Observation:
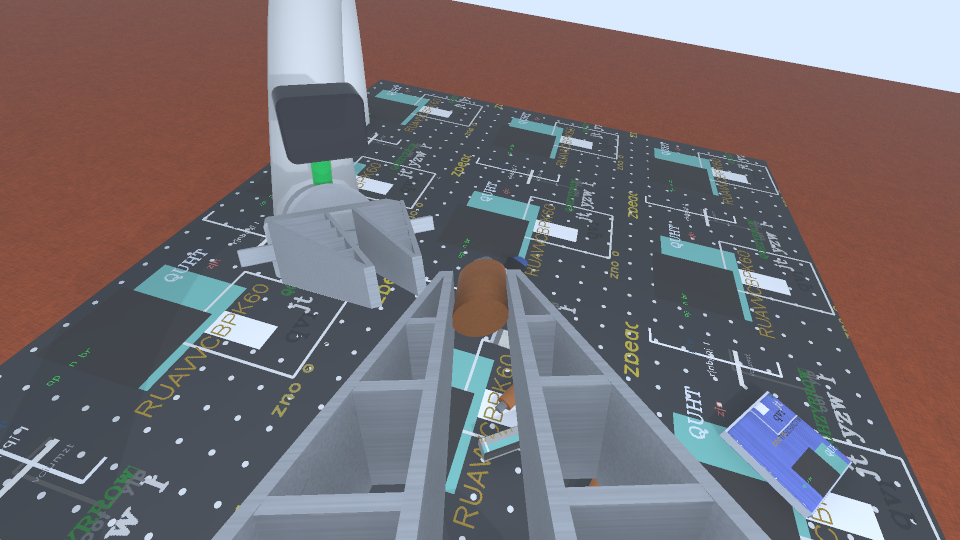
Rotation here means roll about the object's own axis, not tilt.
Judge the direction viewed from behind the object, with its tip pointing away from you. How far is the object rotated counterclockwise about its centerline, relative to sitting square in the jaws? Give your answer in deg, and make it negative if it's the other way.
17.7
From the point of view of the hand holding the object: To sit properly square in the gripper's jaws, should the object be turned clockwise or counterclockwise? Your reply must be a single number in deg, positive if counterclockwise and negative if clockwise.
-17.7
